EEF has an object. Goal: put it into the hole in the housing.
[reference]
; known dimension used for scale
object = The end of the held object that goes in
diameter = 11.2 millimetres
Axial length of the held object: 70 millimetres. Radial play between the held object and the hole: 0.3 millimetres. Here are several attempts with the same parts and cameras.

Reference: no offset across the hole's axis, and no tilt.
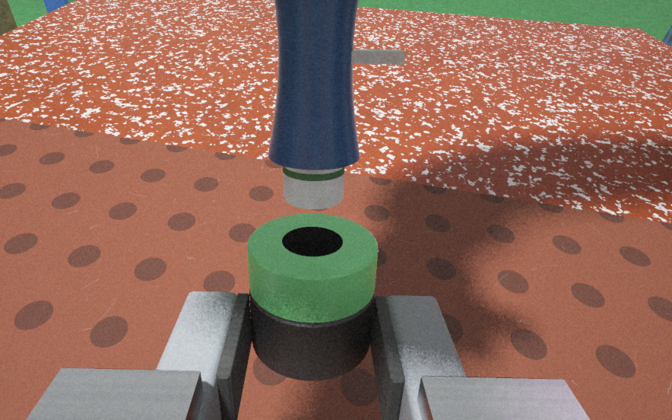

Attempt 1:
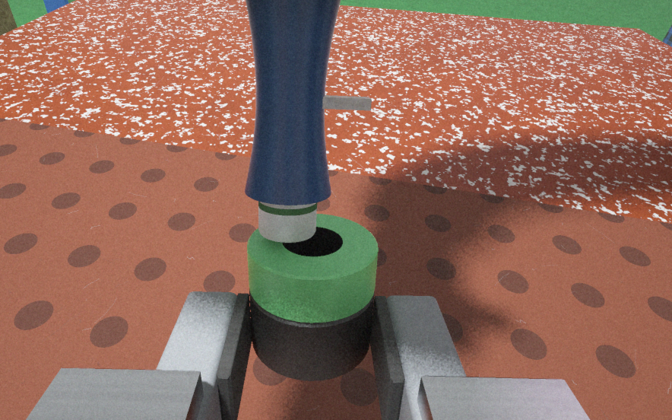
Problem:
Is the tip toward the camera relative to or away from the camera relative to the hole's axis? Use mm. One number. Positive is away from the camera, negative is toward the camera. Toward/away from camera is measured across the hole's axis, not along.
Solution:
1.1
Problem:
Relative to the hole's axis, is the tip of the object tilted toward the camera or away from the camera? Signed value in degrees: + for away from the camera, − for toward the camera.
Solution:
-5
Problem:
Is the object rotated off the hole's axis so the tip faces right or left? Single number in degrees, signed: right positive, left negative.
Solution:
-2
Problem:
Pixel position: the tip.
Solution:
(287, 231)
